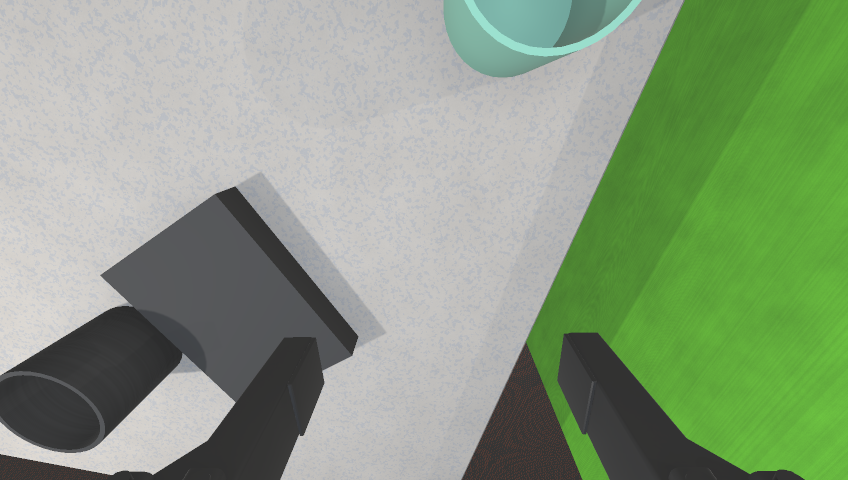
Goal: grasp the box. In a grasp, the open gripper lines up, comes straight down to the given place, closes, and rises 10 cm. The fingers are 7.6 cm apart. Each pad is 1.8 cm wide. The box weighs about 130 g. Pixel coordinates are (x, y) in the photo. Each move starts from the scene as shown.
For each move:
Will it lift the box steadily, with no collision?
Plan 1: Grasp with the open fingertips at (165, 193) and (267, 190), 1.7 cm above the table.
No.
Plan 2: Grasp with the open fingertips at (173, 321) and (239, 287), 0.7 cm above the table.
No.
